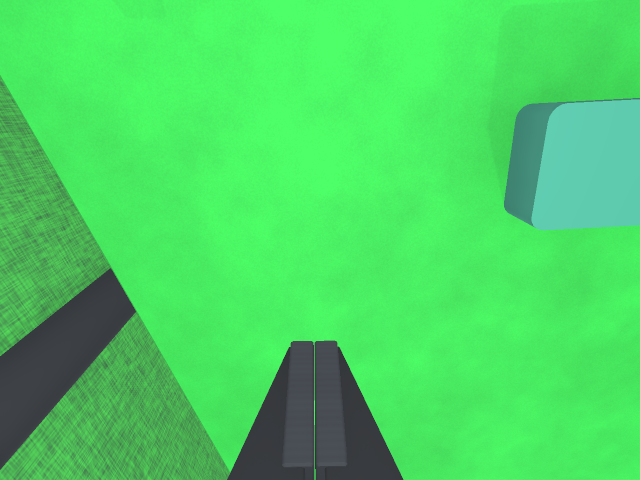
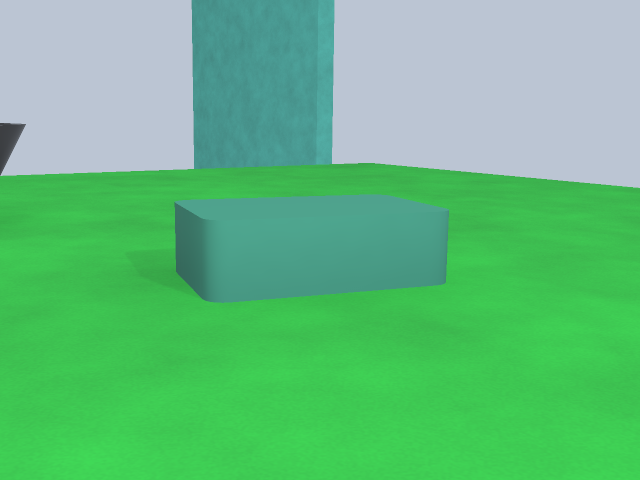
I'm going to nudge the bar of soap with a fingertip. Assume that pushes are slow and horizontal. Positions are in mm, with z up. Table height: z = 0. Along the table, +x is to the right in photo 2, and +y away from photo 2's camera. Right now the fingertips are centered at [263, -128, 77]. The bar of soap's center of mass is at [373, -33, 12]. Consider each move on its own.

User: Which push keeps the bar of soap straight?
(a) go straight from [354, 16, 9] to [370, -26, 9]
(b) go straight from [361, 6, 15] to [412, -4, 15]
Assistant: (a)

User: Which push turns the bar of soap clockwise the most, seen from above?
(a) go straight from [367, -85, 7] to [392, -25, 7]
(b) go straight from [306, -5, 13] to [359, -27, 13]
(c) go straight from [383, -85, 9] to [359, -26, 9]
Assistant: (c)

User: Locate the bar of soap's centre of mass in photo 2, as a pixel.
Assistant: [308, 240]

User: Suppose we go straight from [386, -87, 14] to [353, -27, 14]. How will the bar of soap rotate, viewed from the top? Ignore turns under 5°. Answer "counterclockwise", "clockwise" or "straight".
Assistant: clockwise

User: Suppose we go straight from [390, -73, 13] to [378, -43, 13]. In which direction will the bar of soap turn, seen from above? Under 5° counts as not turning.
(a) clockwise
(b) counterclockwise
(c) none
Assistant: c

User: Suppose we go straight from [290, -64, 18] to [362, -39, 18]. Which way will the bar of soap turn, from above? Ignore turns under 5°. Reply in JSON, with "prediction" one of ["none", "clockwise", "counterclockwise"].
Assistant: {"prediction": "none"}

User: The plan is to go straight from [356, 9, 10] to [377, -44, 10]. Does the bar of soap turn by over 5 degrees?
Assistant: No
